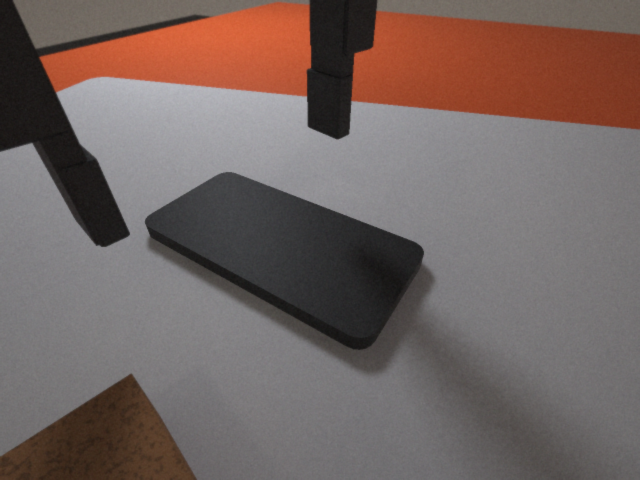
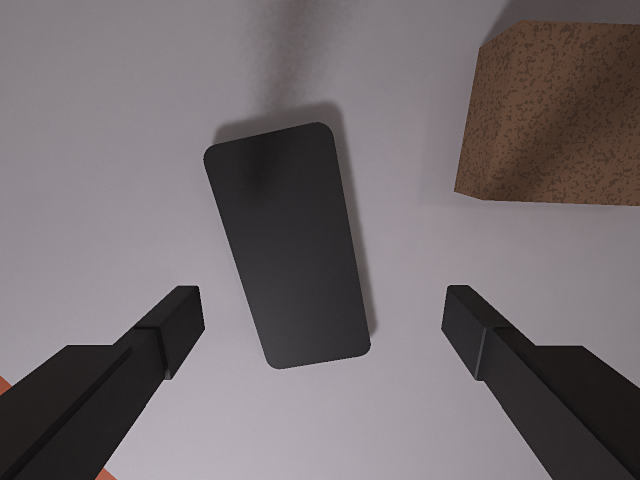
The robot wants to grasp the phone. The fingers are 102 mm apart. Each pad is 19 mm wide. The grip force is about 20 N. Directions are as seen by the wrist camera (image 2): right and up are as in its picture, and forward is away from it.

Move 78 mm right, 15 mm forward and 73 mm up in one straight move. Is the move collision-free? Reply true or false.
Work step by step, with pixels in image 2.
Path of the gripper's tip: (322, 308) to (484, 147)
Height above the table: 51 mm to 14 mm
After 64 mm, a finger hits the sponge at (561, 186).
Answer: false

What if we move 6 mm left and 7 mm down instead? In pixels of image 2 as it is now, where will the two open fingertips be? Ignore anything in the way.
(187, 323) and (428, 323)

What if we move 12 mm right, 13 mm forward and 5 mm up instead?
(240, 291) and (458, 291)
